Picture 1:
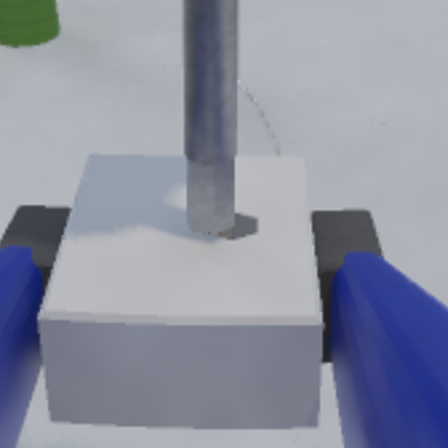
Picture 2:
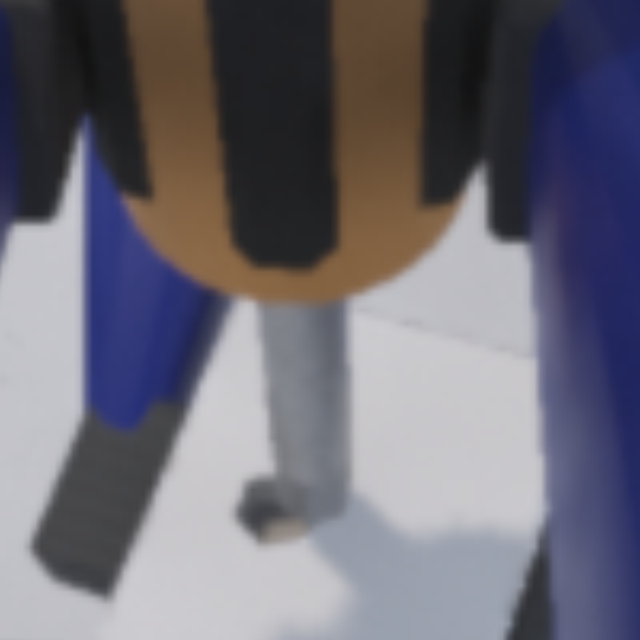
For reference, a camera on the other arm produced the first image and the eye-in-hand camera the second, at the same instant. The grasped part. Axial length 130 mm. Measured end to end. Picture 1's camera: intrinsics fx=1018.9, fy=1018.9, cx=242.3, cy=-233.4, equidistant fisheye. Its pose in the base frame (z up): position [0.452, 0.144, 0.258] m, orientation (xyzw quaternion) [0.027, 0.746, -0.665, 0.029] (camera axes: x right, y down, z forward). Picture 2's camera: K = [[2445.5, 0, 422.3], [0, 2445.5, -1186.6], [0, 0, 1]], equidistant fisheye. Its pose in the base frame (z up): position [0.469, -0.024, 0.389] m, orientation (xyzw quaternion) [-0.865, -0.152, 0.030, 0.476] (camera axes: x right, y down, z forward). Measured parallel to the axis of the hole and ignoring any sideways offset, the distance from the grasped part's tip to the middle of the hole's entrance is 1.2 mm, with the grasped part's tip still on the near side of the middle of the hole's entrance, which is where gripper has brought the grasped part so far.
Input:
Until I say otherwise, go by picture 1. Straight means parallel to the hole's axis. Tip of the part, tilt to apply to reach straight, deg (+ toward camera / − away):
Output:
3°

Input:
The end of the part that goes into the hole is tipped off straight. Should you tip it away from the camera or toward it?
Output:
toward

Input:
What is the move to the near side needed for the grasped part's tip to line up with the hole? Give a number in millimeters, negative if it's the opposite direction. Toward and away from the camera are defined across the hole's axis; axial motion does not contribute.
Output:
-1.6

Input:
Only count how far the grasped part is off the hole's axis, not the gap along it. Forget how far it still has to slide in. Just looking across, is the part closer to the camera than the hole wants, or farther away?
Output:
closer

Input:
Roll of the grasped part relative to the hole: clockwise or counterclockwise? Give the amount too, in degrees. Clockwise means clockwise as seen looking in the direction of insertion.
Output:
counterclockwise, 9°
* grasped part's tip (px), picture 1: (210, 223)
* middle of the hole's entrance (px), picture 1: (231, 224)
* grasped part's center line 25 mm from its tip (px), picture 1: (210, 33)
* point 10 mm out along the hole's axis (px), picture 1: (231, 153)
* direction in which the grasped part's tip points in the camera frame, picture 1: [-0.01, 0.99, 0.14]
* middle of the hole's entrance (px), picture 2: (277, 508)
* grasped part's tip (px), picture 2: (314, 494)
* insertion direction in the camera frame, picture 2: [-0.01, 0.84, 0.54]
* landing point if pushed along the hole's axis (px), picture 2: (315, 499)
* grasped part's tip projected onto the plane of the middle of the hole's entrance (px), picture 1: (210, 231)
